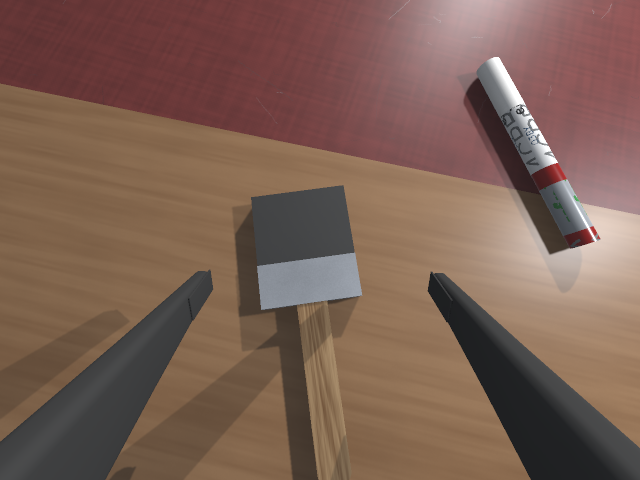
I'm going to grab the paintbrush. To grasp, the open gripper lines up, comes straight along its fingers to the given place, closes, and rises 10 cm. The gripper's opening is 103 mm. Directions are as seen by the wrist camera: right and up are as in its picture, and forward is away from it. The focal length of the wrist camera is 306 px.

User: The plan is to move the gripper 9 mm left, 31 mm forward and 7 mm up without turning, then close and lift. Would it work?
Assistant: No

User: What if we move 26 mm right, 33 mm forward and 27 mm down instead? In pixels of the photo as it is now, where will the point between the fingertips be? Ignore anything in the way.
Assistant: (365, 319)

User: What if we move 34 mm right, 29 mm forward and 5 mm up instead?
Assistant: (380, 265)
